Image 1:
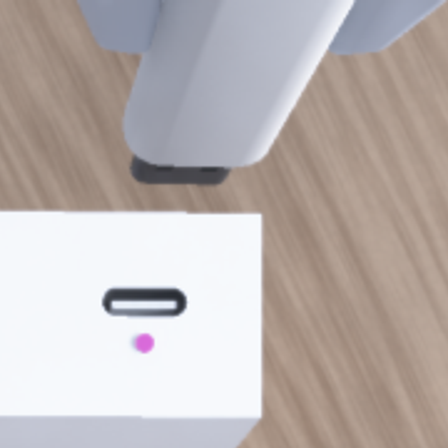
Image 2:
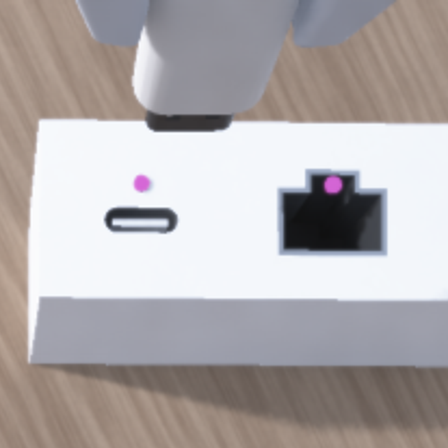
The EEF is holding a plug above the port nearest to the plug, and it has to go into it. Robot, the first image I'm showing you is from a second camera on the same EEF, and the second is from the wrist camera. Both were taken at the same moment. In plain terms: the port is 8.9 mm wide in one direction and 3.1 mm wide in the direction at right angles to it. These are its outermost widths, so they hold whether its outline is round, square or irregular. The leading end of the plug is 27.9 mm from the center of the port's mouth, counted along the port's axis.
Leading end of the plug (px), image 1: [178, 170]
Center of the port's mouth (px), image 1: [144, 302]
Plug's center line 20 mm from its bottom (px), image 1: [237, 39]
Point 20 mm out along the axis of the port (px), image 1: [173, 223]
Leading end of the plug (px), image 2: [188, 120]
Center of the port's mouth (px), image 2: [141, 220]
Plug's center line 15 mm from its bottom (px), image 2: [211, 34]
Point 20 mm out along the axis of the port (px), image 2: [167, 144]
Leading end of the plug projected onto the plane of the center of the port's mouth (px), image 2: [147, 230]
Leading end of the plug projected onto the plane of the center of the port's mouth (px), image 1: [137, 290]

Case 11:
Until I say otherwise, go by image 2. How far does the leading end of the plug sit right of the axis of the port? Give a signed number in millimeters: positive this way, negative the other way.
+1

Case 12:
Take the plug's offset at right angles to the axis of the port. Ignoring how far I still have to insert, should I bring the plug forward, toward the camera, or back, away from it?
I should bring it back.
